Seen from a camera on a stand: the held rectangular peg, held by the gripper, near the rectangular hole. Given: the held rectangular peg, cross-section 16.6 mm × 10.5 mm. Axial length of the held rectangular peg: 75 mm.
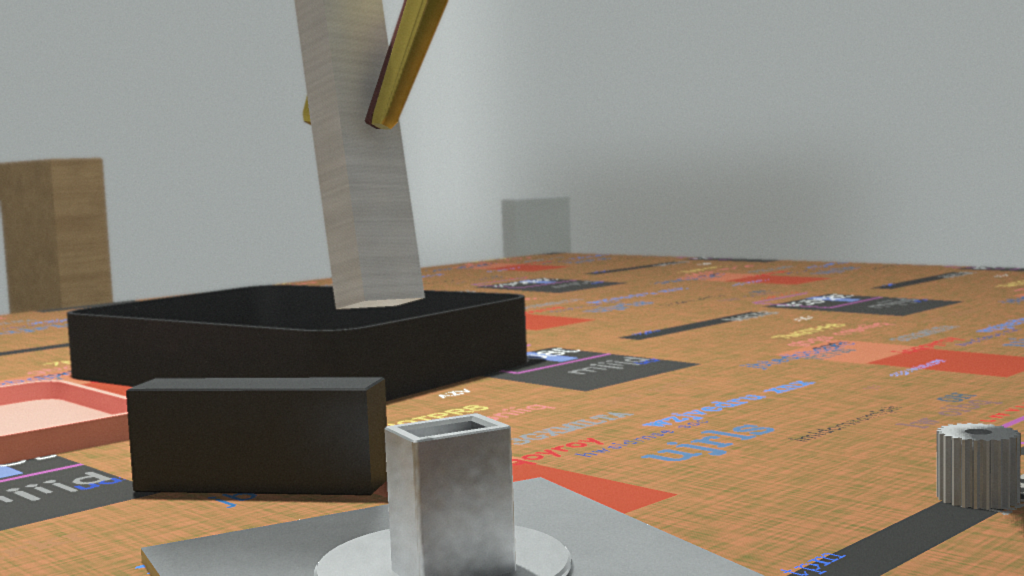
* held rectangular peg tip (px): (380, 303)
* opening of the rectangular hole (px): (447, 426)
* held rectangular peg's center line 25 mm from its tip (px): (365, 191)
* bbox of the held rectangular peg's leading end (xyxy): [336, 297, 424, 309]
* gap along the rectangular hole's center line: 29 mm
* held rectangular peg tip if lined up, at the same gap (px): (441, 297)
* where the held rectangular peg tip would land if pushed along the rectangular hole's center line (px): (387, 435)
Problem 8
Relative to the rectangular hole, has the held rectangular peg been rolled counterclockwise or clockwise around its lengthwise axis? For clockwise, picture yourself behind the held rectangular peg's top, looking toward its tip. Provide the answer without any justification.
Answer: counterclockwise
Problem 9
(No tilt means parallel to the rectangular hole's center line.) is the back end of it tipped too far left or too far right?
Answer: left
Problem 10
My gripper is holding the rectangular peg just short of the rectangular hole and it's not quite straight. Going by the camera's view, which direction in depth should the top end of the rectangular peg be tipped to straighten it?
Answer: Toward the camera
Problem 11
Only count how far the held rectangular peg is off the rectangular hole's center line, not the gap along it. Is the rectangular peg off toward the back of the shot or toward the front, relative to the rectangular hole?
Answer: Toward the front
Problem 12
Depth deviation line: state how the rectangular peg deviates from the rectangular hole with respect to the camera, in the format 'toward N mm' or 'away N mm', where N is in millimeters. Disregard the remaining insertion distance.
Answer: toward 6 mm
